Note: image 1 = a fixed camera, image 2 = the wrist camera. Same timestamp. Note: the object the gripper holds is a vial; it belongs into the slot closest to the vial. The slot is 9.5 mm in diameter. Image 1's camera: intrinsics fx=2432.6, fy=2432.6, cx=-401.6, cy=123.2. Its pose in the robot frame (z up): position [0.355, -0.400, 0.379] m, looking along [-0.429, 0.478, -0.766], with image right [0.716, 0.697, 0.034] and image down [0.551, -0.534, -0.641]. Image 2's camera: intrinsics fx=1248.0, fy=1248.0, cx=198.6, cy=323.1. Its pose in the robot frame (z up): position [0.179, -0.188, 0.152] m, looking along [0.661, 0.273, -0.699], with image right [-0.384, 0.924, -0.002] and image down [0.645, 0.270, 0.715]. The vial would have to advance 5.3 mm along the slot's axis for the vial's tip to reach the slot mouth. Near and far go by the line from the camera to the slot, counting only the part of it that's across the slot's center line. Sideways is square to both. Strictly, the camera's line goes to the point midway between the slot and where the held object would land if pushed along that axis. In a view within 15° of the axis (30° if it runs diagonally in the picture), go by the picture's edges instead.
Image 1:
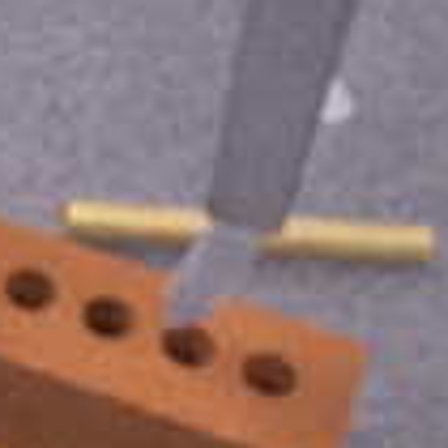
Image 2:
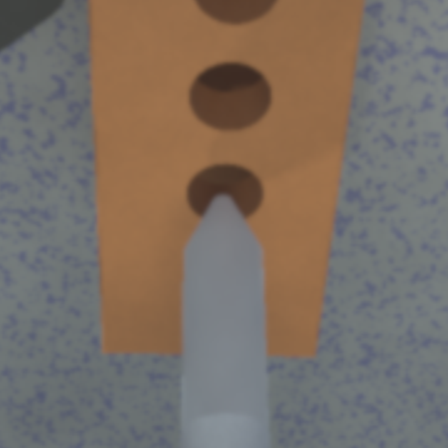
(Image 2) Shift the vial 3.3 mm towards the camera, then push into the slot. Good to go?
Not yet. That move goes the wrong way. Tilt the vial's rear end 8° towards the camera, pivoting on its tip. Shift the vial 3.3 mm away from the camera. Then guide it straight in.
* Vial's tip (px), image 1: [175, 323]
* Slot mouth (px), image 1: [187, 345]
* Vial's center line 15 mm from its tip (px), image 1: [206, 276]
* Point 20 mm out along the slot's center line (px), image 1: [214, 277]
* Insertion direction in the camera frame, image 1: [-0.03, 0.64, 0.77]
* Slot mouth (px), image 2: [225, 194]
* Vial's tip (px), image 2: [222, 201]
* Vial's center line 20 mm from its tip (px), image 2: [224, 339]
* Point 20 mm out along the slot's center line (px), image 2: [227, 310]
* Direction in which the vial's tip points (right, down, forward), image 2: [0.00, -0.80, 0.60]
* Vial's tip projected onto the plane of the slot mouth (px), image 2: [222, 173]
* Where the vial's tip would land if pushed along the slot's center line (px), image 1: [169, 341]
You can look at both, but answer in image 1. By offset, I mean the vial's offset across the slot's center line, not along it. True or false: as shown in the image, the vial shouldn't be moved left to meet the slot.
True
